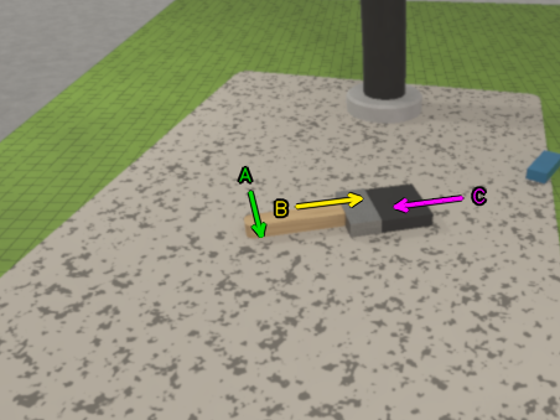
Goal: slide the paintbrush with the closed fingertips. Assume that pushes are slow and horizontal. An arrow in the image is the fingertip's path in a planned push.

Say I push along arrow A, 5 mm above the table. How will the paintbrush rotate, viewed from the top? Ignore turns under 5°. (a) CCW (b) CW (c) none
a

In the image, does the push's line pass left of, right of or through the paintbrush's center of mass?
Left of it

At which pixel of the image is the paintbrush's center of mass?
(354, 212)

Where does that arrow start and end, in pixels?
From (250, 192) to (261, 235)
